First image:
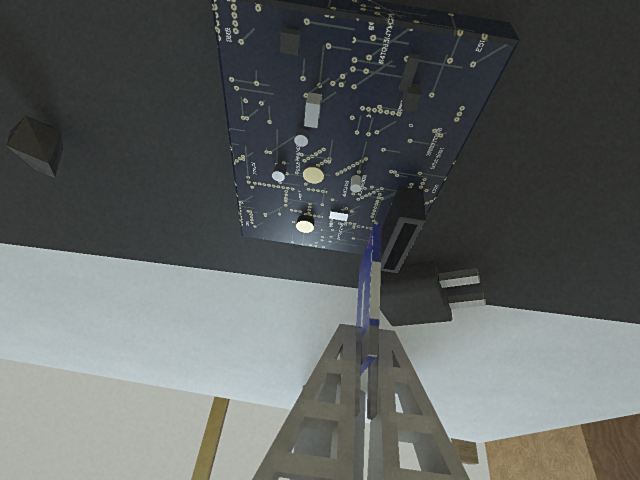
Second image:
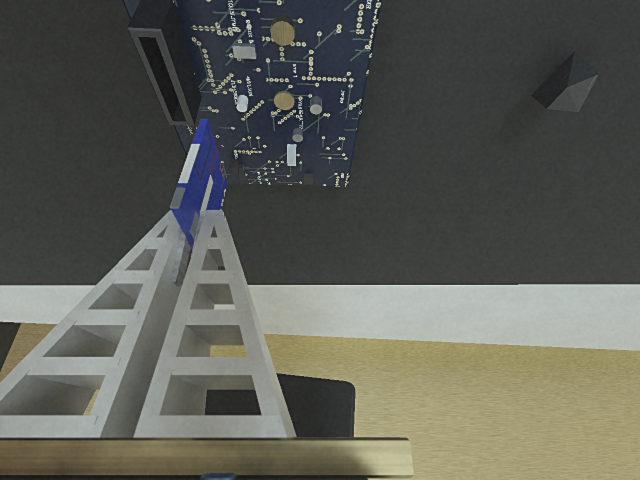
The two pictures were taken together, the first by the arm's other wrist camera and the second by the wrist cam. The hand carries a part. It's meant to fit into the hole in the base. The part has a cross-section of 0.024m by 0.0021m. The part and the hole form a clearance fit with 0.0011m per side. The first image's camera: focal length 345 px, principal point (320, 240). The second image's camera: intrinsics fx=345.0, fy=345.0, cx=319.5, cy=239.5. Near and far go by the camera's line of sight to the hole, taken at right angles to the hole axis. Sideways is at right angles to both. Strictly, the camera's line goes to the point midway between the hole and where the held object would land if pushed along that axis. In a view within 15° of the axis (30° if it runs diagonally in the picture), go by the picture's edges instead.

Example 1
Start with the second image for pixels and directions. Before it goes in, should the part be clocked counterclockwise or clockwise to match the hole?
clockwise
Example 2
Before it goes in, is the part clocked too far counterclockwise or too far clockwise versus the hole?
counterclockwise
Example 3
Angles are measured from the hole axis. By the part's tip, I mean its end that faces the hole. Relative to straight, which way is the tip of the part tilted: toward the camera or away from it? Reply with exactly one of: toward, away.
away
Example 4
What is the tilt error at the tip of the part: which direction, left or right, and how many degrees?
Right, 3°
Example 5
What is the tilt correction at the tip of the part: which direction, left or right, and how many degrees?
Left, 3°
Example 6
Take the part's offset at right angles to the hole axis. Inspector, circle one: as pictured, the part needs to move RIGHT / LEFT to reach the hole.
Left
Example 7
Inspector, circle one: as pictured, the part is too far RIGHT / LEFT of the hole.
Right
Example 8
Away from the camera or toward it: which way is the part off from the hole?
away
